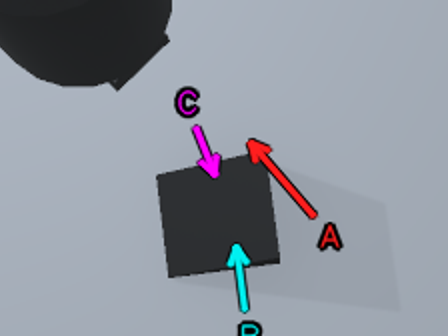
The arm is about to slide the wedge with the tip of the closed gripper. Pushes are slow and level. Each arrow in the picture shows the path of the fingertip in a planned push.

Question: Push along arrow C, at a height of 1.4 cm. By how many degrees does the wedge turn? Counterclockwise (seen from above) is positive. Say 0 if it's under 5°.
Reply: 0
